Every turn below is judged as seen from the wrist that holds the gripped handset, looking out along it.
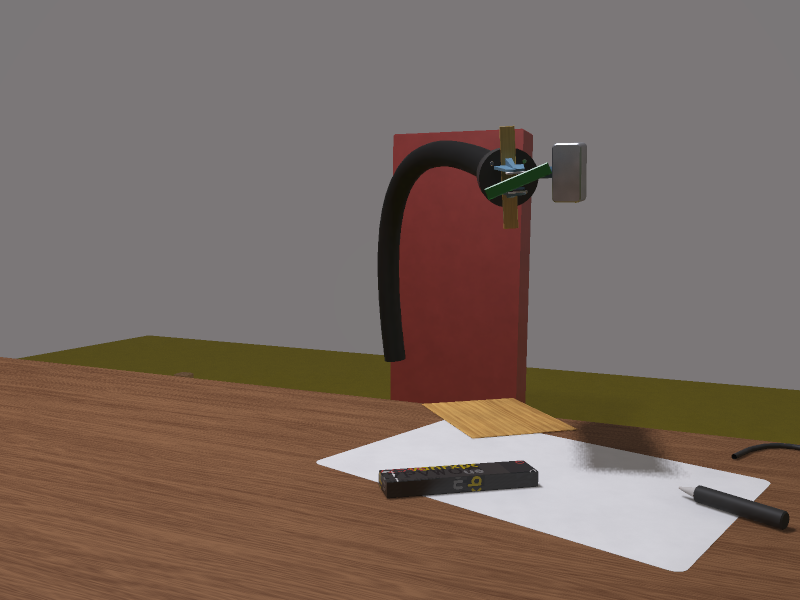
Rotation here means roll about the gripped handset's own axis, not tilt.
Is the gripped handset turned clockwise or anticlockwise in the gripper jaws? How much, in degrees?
19.6° clockwise
